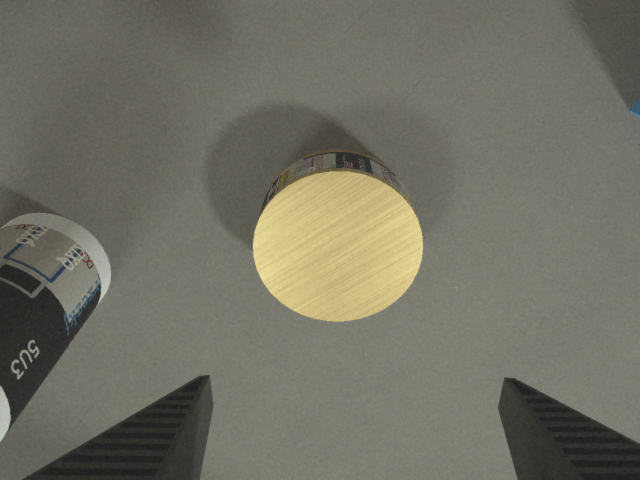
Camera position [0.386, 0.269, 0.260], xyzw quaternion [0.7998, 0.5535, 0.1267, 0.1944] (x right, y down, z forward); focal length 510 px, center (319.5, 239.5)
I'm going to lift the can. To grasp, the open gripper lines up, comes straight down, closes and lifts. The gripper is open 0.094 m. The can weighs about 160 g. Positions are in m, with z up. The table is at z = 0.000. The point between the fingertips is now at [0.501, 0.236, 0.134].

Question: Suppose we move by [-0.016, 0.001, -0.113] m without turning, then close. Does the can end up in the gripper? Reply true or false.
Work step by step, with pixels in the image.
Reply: Open fingertips: [243, 209] and [428, 210]
Their height above the table: 0.022 m
Way in: clear.
The fingers overlap it by 0.013 m from their tips.
Width at the pads: 0.082 m
Once gripped, the pads press on it about 10° from head-on.
Weight: about 160 g
Center of mass: [337, 236], 0.017 m horizontally from the middle of where it's gripped
The pads can hold that.
Answer: true
